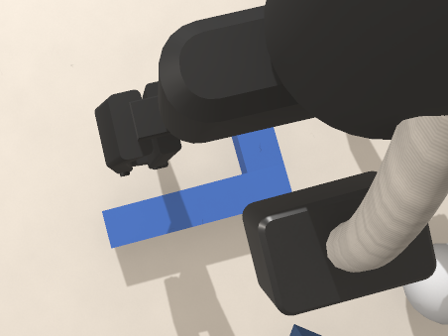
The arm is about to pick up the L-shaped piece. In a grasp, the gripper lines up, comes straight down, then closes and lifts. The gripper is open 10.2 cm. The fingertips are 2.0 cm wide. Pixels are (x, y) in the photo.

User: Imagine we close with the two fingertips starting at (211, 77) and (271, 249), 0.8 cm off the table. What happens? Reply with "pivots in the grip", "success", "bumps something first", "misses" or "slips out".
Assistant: success
